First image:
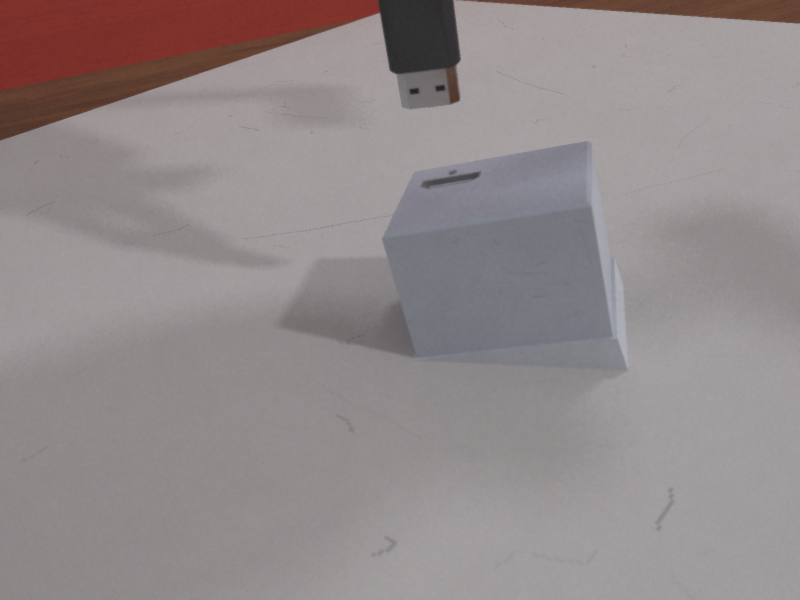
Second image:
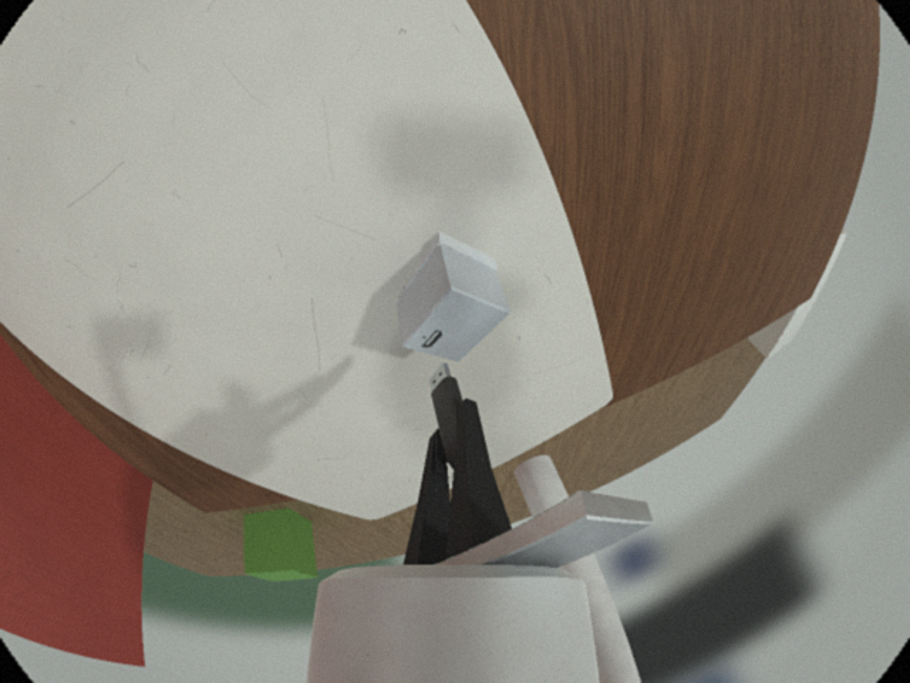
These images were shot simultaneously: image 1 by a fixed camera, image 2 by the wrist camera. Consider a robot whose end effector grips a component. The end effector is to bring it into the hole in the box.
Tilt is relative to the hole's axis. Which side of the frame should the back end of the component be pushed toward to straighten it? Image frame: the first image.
Left

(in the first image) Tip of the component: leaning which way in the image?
Left

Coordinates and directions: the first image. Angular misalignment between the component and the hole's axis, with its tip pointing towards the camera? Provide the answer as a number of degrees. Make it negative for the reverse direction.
-2
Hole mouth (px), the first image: (450, 180)
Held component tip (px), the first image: (430, 104)
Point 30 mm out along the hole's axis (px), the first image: (421, 62)
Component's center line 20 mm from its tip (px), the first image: (418, 18)
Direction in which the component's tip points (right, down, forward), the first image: [0.16, 0.86, 0.49]
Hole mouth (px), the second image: (432, 339)
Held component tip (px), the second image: (439, 371)
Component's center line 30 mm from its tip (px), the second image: (453, 424)
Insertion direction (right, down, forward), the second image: [-0.17, -0.78, 0.61]
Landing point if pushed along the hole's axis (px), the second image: (434, 340)
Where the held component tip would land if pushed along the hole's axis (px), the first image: (450, 182)
